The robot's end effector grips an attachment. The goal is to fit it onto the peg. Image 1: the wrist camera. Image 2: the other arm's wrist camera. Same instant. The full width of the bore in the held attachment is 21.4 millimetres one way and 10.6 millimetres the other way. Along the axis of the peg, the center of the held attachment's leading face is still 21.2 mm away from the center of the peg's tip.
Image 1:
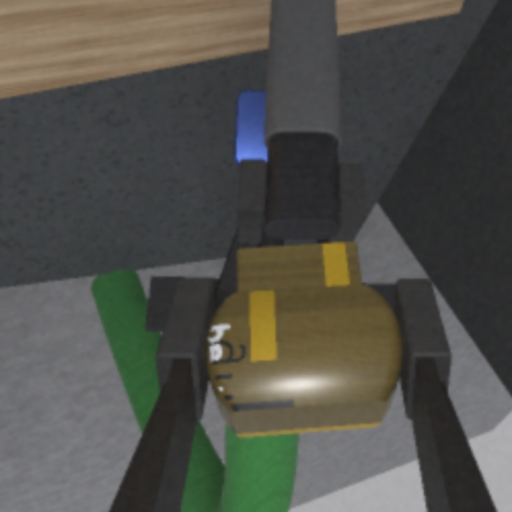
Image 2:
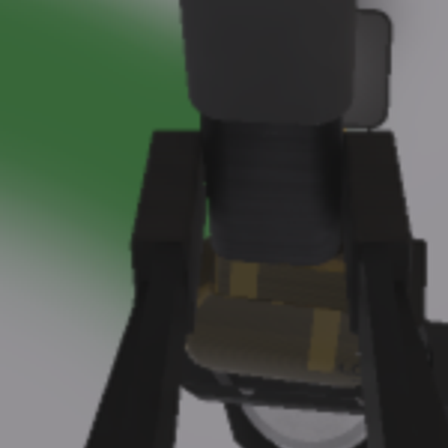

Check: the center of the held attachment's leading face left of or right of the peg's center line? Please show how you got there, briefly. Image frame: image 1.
Leading end at [297, 262], peg at [302, 229]
Gap along the axis ≈ 21.2 mm
Pushed straight on, it lands at [298, 187]
Its miss has a component of 4.2 px left
Scale that way ≈ 3.9 px/mm
Offset = 4.2 / 3.9 = 1.1 mm
=> Left
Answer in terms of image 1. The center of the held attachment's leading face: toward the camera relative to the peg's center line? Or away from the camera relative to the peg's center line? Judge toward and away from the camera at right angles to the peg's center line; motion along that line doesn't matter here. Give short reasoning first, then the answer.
Image 1: leading end at [297, 262], peg at [302, 229]
Image 2: leading end at [293, 230], peg at [275, 238]
Let g be the gap along the axis, d the offset away from image 1's camera, and s the offset to the right in image 1
s ≈ -1.1 mm
In image 1 it looks 7.3 mm out along the axis: 0.84 g + 0.54 d = 7.3
In image 2 it looks -1.3 mm out along the axis: 0.63 g + 0.77 d - 0.09 s = -1.3
Solving: g = 20.8 mm, d = -18.8 mm
=> Toward
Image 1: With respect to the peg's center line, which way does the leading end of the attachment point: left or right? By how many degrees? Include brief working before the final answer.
Leading end at [297, 262]
30 mm back along its center line: [306, 392]
If it were straight, that would be at [296, 393]
The difference has a component of 10.7 px right
At about 5.02 px/mm, that's 10.7 / 5.02 = 2.1 mm
Its tail end leans asin(2.1 / 30) = 4° that way, so its leading end points left
=> Left, 4 deg
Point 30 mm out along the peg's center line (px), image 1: [301, 334]
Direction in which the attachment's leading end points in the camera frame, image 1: [-0.08, -0.79, 0.61]
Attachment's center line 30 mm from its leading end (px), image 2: [283, 327]
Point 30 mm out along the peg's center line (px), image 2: [278, 351]
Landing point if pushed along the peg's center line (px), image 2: [291, 149]
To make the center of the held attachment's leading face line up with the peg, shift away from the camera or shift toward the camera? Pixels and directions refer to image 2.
Toward
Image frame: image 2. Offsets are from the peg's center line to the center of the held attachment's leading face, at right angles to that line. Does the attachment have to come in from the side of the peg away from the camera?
Yes
